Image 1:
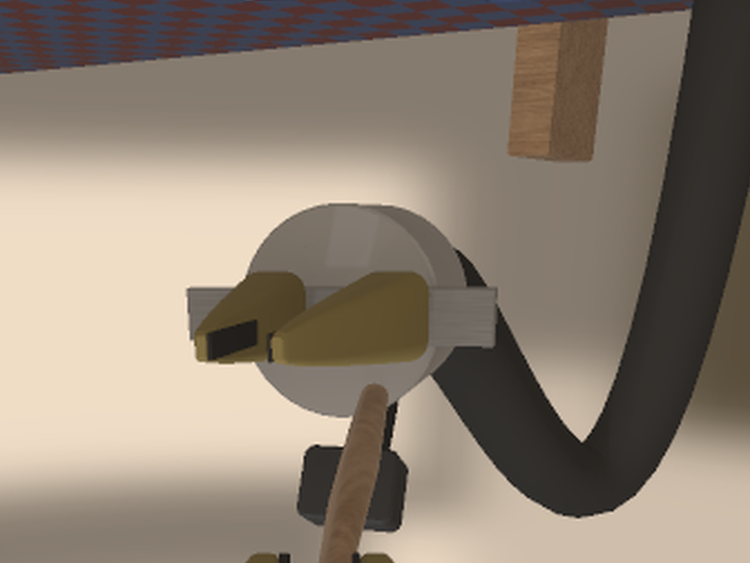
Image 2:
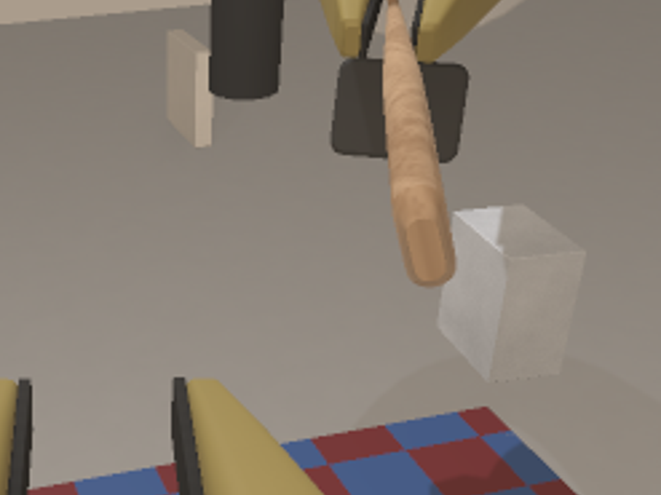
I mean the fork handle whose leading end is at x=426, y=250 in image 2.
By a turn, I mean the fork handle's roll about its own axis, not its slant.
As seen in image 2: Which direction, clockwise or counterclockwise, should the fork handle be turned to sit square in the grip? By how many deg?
18° clockwise
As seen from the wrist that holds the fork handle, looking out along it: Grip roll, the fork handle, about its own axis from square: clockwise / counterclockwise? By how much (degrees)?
18° clockwise
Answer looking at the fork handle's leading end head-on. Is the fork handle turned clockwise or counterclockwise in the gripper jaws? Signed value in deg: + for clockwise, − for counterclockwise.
-18
